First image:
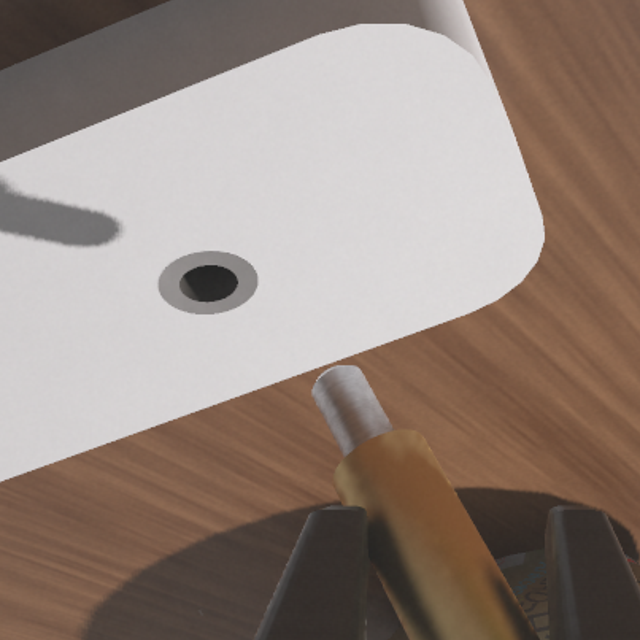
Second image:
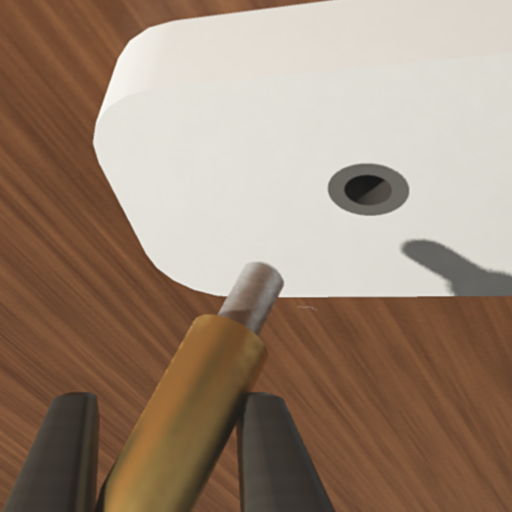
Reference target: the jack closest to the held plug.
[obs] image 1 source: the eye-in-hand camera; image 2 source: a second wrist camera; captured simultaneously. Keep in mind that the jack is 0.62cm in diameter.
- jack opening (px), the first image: (208, 283)
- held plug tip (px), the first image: (334, 377)
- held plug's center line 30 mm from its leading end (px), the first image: (472, 635)
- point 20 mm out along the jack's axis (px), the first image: (222, 440)
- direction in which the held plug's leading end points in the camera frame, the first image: [-0.45, -0.70, 0.56]
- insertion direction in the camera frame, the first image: [-0.20, -0.77, 0.60]
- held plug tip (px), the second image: (266, 271)
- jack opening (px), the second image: (367, 190)
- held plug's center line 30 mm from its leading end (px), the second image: (156, 481)
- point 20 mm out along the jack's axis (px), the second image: (358, 316)
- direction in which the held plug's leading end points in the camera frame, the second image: [0.45, -0.72, 0.53]
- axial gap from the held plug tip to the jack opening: 15.4 mm
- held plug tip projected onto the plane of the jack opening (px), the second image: (280, 180)
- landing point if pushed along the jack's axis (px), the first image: (315, 263)
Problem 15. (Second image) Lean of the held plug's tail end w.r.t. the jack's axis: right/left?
left
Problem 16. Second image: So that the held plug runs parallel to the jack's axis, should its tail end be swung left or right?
right
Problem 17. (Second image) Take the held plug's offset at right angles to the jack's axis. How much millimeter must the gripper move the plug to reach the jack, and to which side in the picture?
11.7 mm to the right
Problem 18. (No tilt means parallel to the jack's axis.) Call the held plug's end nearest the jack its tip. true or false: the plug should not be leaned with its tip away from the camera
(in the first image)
true
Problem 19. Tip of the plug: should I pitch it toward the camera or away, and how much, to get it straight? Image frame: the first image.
Toward, 1.5°
